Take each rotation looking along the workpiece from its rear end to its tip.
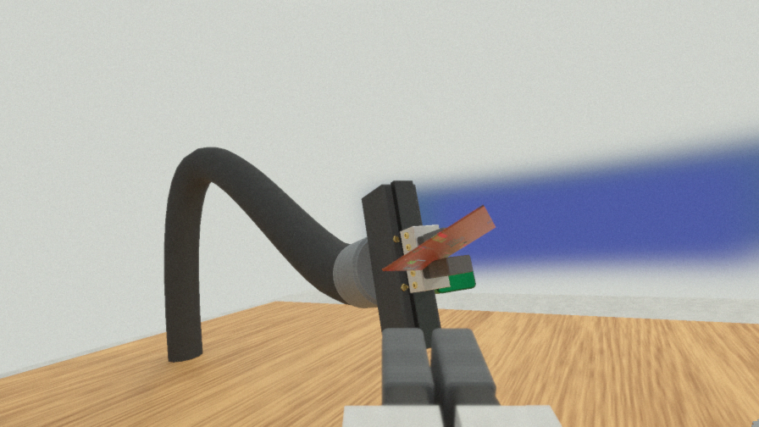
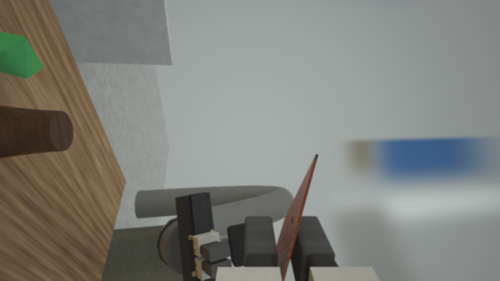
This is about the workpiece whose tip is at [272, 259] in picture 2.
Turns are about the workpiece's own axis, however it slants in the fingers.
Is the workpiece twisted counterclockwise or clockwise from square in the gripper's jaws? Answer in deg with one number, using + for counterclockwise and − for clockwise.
-21
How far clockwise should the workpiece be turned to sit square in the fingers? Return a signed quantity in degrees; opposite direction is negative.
-21
